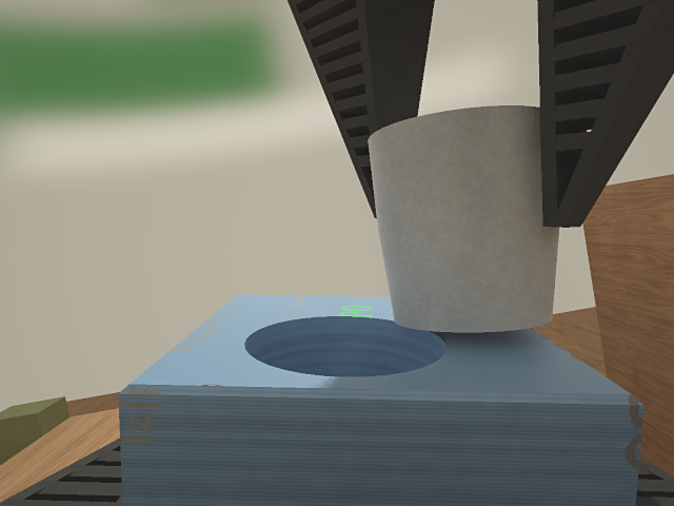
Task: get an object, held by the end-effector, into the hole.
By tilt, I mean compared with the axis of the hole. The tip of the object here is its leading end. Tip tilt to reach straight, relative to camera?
5° away from the camera.
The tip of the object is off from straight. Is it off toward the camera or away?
toward
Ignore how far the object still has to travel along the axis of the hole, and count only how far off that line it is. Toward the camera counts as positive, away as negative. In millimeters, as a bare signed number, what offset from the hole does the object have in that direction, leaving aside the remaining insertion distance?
-11.9
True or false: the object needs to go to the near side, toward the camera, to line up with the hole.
True
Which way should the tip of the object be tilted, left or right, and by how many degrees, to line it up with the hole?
Left, 5 degrees
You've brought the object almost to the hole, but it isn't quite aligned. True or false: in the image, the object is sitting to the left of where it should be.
False
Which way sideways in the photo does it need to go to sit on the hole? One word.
left
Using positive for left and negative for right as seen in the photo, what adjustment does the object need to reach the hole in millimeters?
+20.1 mm
